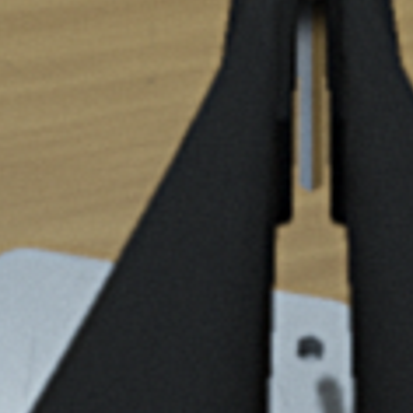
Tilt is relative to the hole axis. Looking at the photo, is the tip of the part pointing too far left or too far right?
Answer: It's pointing too far right.
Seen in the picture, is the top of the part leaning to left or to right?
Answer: left
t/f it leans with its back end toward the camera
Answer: true
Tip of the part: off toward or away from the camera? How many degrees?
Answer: Away, 3°
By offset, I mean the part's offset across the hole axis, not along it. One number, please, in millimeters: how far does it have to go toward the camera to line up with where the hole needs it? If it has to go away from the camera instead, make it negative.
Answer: +3.7 mm
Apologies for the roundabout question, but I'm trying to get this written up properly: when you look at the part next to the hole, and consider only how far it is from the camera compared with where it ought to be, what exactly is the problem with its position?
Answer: It's too far from the camera
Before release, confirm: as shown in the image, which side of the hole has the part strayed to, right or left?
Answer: Left
